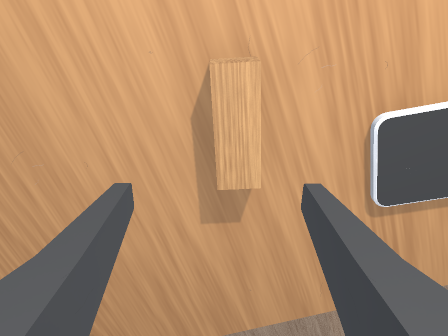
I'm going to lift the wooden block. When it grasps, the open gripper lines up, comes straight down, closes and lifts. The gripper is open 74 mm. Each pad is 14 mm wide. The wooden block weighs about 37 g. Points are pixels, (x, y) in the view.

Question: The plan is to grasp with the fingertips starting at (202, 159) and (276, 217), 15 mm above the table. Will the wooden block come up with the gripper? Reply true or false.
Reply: false
